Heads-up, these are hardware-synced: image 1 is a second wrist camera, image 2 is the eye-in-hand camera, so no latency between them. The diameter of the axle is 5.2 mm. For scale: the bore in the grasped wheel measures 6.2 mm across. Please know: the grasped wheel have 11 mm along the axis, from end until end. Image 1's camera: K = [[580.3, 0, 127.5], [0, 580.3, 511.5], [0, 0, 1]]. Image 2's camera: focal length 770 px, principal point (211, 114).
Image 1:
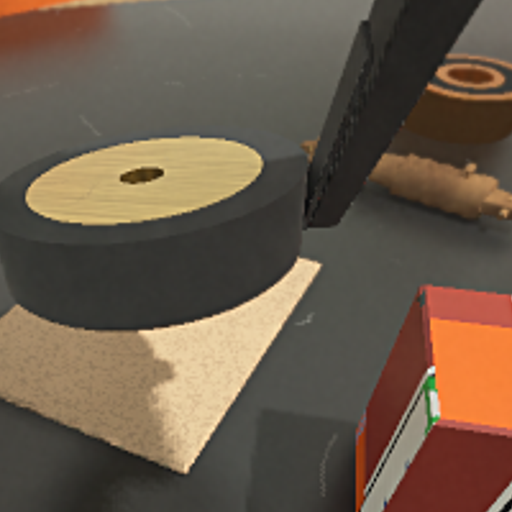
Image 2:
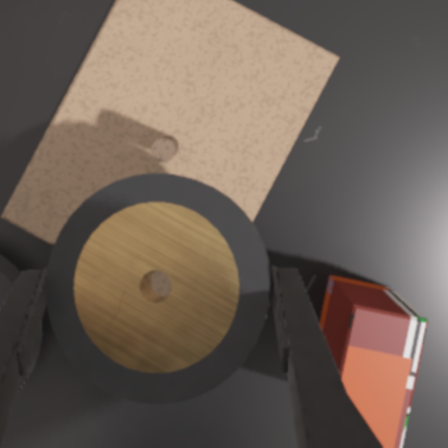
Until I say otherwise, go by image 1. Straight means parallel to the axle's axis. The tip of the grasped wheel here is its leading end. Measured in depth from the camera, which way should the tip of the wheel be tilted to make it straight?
Away from the camera

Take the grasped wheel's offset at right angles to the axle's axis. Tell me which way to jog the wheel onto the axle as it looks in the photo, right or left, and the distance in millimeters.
Left, 0.8 millimeters

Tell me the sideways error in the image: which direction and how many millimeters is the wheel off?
Right, 0.8 mm

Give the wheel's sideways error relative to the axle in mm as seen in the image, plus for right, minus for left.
+0.8 mm

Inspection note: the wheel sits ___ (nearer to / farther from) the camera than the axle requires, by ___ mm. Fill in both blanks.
Nearer to, 26.7 mm

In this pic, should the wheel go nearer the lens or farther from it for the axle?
Farther

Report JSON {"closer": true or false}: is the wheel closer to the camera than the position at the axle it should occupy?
{"closer": true}

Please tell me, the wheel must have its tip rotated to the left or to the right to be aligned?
To the left.

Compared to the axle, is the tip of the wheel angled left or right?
Right.

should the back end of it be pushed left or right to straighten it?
right
